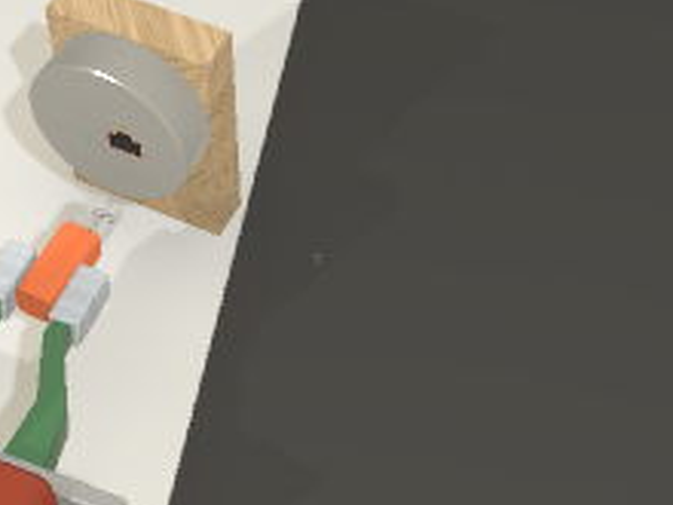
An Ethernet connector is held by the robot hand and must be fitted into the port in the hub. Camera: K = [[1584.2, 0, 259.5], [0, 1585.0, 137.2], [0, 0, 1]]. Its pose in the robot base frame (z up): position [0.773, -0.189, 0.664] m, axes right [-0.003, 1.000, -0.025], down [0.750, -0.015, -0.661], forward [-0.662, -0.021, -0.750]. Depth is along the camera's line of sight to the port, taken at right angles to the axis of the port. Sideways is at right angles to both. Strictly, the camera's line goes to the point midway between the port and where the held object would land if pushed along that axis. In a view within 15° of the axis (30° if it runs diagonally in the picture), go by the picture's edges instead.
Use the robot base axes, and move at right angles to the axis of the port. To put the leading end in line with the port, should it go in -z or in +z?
+z
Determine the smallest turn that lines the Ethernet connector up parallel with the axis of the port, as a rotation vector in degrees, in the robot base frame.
[0, 0, -1]
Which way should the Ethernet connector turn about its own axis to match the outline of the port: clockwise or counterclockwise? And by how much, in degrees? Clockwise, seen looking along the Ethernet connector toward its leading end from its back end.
Hard to tell from this view: somewhere between 21° clockwise and 16° counterclockwise. I'd look again from closer, or from another side.
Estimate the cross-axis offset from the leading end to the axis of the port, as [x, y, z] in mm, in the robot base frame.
[0.3, 0.6, 15.8]
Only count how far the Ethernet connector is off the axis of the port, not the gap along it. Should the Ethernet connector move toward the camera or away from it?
toward
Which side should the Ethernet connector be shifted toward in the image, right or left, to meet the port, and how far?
Left, 7 mm
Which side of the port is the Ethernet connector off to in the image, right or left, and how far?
Right, 7 mm
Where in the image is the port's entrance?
[125, 145]
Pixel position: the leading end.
[106, 204]
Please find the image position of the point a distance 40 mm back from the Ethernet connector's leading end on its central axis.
[41, 296]
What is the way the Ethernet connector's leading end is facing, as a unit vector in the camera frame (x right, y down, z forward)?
[0.44, -0.68, 0.59]
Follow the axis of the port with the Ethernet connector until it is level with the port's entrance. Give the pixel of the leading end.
[127, 176]
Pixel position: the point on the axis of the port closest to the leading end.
[103, 173]
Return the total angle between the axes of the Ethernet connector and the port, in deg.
1°
